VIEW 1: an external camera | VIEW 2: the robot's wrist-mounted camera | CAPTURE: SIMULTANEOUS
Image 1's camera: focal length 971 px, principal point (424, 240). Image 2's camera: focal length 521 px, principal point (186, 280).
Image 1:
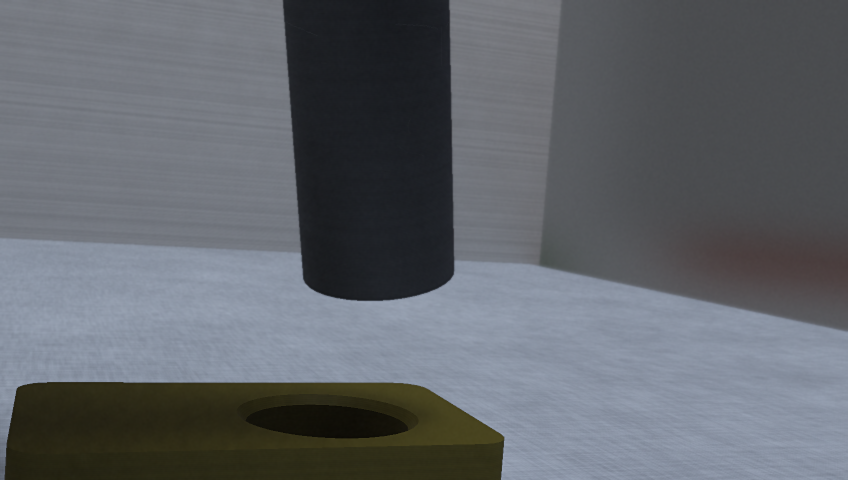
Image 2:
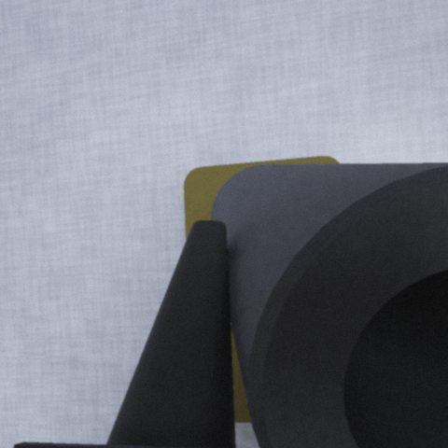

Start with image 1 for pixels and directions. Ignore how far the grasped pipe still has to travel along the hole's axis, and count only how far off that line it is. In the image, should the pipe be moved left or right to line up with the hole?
Left
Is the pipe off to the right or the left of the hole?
It's off to the right.
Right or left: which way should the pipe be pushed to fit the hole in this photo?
It should be pushed to the left.
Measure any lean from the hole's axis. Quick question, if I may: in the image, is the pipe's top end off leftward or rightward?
It is off 7° leftward.
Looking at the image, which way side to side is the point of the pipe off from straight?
Right
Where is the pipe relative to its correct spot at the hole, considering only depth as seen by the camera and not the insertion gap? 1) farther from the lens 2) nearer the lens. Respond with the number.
1
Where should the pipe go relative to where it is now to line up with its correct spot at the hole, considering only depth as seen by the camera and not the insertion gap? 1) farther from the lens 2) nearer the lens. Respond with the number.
2
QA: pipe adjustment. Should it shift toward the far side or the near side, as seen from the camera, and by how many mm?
Near side, 1.5 mm
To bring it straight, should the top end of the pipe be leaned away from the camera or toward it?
Lean it 16 degrees away from the camera.
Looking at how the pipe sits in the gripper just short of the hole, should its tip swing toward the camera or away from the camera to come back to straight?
Its tip should swing 16° toward the camera.
